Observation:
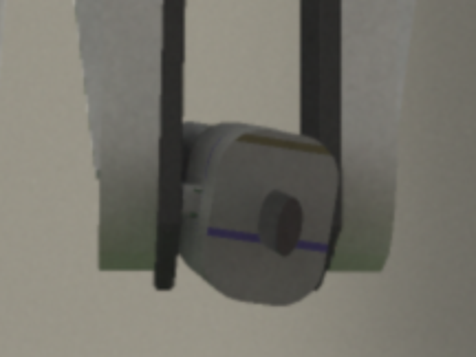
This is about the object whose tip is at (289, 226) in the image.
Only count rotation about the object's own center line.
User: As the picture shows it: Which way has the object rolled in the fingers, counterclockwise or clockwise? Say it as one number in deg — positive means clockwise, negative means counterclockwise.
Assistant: +8.1
